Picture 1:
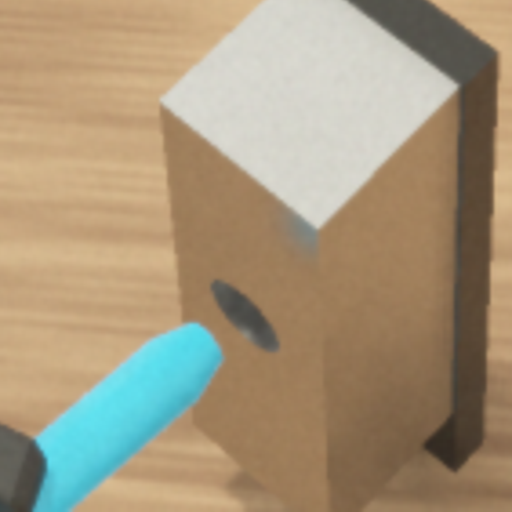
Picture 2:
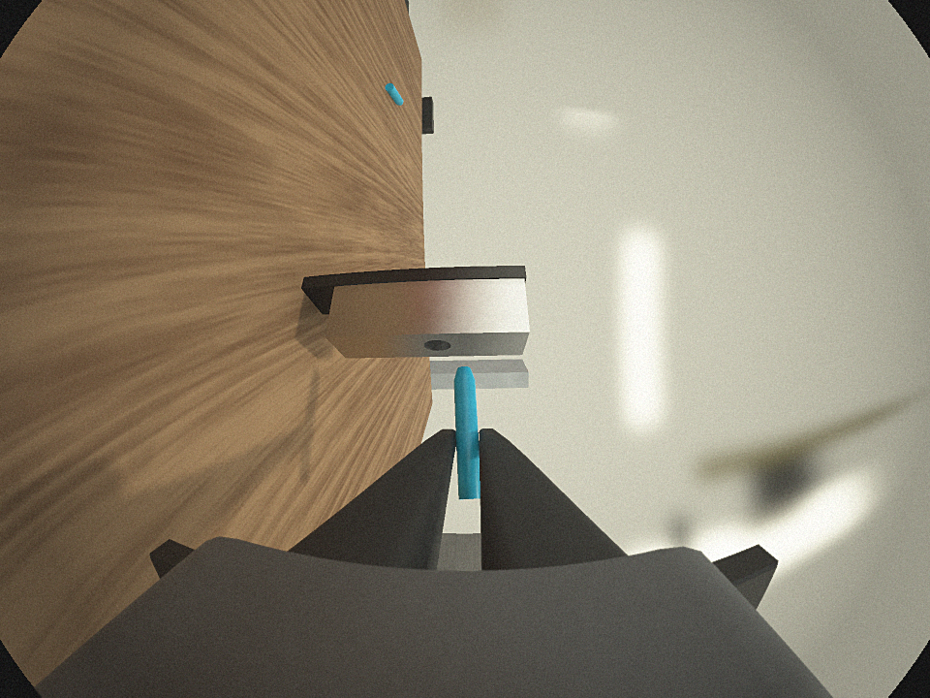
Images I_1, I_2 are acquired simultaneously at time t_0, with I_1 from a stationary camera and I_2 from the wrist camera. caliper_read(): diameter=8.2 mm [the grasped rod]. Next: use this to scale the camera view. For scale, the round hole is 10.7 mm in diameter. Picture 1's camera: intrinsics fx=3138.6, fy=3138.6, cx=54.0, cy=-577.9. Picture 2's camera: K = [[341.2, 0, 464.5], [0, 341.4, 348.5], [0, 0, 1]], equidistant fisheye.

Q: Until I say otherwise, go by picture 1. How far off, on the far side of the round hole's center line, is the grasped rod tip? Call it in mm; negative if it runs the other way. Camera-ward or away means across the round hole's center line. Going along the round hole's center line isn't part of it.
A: -10.6
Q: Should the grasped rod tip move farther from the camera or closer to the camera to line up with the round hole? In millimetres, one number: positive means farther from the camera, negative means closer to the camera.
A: 10.6
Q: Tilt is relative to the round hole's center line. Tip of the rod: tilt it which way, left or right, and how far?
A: 4° to the left
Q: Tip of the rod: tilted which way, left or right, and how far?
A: 4° to the right
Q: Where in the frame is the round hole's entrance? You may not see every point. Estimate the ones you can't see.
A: [245, 316]
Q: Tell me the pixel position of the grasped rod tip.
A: [206, 342]
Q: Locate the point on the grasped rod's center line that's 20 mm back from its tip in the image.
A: [71, 458]
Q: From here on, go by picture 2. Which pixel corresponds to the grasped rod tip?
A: [463, 369]
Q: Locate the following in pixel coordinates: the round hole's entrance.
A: [437, 345]
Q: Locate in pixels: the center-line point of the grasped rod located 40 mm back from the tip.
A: [469, 473]
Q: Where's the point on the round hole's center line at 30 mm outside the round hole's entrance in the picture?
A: [435, 421]
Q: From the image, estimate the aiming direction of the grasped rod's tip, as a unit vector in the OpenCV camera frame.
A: [-0.05, -0.90, 0.44]
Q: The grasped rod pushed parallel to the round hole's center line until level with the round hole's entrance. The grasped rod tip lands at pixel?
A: [463, 347]
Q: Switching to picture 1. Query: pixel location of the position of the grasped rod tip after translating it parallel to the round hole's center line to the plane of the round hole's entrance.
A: [260, 288]
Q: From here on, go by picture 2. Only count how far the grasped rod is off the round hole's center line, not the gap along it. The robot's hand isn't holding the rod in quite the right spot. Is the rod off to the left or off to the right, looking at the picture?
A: It's off to the right.
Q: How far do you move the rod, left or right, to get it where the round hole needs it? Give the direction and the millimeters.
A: 10.4 mm left
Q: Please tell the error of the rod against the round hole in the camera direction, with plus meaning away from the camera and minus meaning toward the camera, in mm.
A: +2.0 mm
